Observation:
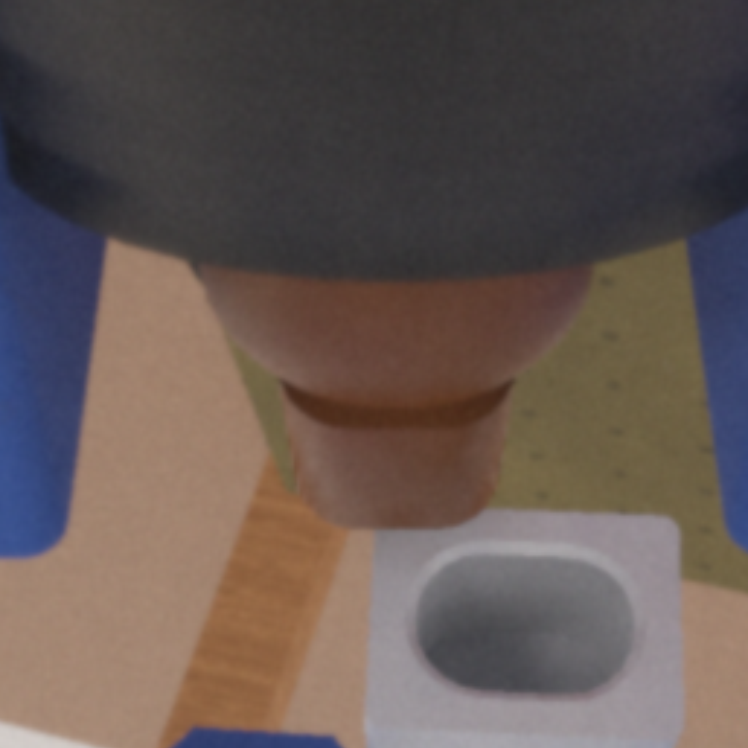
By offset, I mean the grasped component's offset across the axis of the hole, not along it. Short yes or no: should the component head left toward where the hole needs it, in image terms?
No

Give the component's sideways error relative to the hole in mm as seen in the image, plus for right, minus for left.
-6.7 mm

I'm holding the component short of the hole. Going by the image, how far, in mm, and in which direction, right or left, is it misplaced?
6.7 mm, left

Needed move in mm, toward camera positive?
6.6 mm

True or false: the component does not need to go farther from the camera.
True

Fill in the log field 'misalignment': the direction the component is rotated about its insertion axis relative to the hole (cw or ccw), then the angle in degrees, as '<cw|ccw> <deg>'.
ccw 2

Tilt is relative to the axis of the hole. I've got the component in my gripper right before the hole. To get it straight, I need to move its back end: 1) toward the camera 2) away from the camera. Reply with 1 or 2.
2

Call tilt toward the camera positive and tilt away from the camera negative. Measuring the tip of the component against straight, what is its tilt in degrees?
-5°

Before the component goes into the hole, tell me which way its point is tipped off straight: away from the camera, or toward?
Away
